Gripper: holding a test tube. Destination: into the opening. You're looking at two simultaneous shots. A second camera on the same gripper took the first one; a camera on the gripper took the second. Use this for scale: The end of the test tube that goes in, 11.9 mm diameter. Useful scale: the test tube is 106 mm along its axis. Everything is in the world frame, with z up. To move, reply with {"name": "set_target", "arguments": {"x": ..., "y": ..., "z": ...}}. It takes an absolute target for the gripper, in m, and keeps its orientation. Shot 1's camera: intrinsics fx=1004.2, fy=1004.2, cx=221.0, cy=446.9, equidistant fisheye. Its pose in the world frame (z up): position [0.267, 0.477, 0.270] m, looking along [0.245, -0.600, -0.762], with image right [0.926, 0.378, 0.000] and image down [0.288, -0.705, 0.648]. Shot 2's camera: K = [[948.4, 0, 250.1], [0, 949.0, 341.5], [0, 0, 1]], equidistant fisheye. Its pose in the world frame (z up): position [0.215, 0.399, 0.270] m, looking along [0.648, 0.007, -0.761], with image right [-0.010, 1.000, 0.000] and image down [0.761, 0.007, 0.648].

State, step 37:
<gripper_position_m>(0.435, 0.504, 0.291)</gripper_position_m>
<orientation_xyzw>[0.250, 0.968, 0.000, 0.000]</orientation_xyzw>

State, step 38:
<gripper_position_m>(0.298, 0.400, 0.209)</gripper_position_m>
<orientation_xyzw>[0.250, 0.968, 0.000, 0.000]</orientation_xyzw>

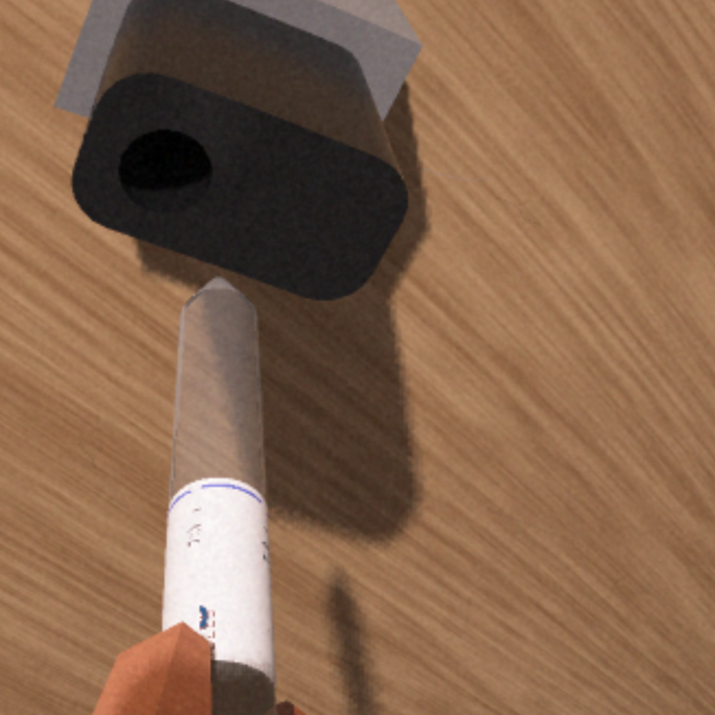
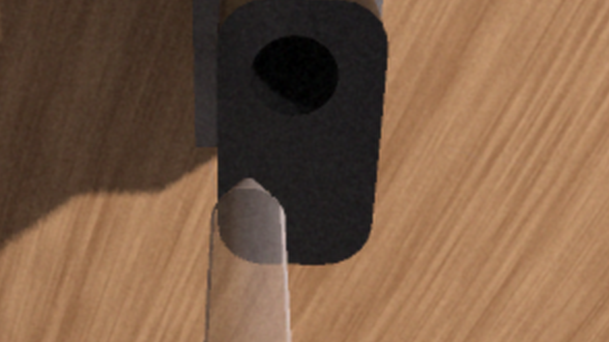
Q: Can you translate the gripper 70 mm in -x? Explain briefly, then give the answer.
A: Now at (0.298, 0.400, 0.209)
Move by (-0.070, 0.000, 0.000)
x: 0.298 - 0.070 = 0.228
y: 0.400 + 0.000 = 0.400
z: 0.209 + 0.000 = 0.209
=> {"name": "set_target", "arguments": {"x": 0.228, "y": 0.400, "z": 0.209}}
